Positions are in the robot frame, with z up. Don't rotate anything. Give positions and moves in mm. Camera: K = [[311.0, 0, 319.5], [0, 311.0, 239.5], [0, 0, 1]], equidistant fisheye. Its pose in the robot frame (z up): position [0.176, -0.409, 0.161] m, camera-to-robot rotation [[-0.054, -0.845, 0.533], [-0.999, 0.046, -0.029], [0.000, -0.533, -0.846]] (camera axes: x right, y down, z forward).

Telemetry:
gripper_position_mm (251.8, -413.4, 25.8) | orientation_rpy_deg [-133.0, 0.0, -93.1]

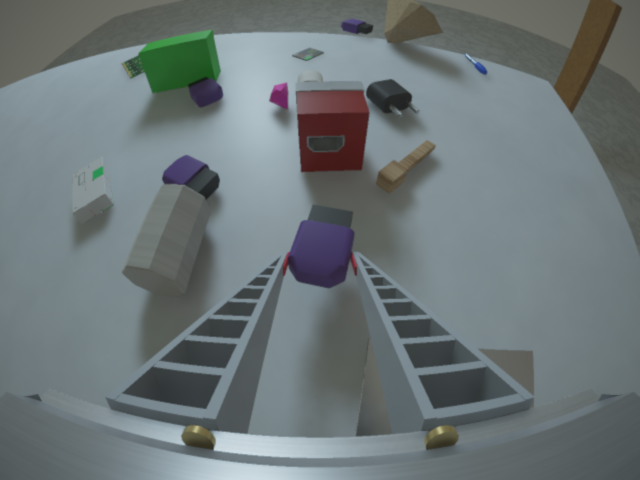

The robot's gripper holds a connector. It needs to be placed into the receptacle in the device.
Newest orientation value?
[-133.0, 0.0, -93.1]

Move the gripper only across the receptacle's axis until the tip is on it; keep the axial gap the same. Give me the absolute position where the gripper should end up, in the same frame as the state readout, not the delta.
(251.8, -413.5, 27.7)
